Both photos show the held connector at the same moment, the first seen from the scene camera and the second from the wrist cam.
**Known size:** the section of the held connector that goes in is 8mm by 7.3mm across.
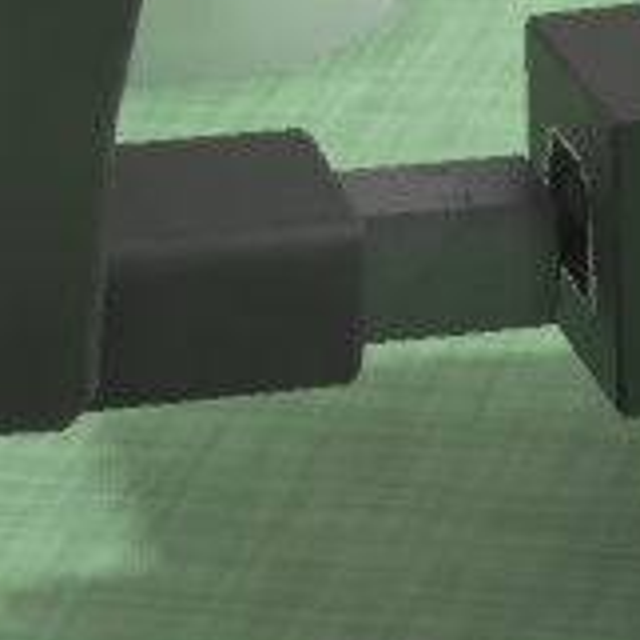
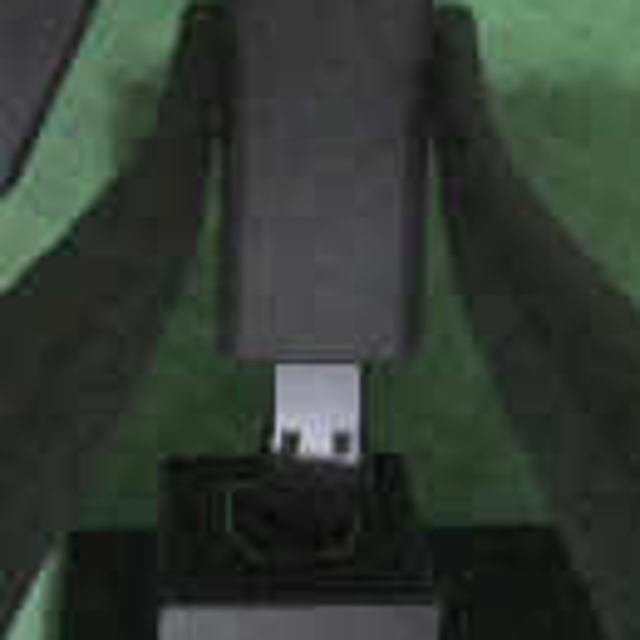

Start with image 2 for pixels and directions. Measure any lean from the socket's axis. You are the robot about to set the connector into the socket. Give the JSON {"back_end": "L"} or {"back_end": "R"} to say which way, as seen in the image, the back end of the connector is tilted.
{"back_end": "L"}
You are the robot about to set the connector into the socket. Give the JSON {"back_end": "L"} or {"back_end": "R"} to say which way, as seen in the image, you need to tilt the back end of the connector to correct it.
{"back_end": "R"}
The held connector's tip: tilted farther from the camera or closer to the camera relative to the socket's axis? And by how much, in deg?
farther, 4 degrees
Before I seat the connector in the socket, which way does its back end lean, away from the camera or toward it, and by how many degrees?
Toward the camera, by 4 degrees.
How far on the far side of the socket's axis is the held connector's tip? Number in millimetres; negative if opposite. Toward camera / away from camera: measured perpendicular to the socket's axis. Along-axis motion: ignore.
1.9
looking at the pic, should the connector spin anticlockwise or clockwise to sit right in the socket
anticlockwise
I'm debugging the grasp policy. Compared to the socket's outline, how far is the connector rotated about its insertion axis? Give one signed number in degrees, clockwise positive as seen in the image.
6°
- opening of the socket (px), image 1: (569, 213)
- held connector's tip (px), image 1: (539, 233)
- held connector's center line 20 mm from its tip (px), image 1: (193, 266)
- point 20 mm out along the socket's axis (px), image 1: (217, 258)
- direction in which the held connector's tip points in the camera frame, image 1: [0.96, -0.07, 0.27]
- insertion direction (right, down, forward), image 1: [0.97, -0.11, 0.21]
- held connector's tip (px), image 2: (314, 487)
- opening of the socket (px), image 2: (293, 520)
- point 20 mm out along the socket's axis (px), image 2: (313, 237)
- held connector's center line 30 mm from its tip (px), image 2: (327, 75)
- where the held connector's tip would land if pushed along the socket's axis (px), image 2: (313, 506)
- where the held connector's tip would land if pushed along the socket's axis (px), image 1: (562, 230)
